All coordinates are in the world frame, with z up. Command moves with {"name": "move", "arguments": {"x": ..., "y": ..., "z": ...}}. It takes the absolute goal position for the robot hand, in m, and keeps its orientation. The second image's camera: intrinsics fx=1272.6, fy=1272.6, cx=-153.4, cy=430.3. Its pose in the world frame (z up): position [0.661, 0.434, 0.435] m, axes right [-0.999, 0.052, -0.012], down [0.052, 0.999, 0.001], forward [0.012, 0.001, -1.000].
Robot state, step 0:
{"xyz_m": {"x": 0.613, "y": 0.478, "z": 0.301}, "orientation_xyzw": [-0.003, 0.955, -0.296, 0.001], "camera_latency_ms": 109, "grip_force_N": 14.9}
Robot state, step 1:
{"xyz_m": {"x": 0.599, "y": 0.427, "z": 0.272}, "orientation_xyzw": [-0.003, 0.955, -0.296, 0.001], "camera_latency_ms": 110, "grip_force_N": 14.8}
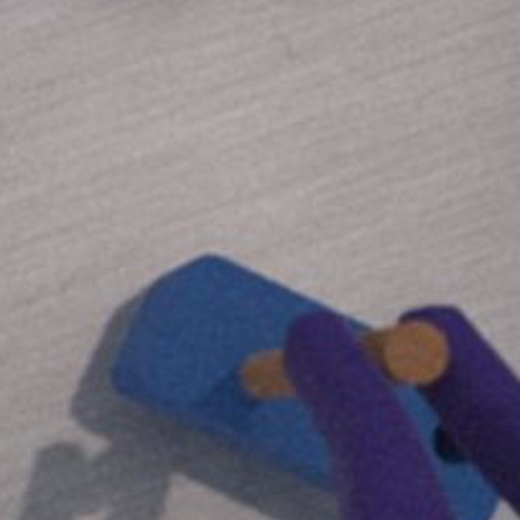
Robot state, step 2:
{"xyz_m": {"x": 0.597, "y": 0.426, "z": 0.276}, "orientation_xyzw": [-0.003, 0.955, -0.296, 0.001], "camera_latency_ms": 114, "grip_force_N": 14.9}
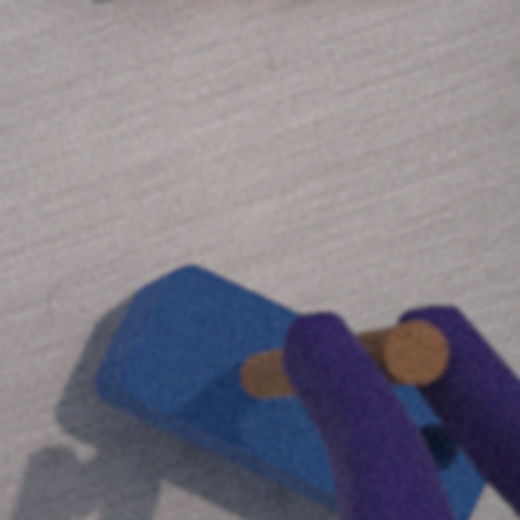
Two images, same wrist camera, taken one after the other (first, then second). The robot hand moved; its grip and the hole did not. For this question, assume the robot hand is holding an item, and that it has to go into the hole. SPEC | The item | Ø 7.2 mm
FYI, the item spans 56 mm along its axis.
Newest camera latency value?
114 ms
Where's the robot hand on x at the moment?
0.597
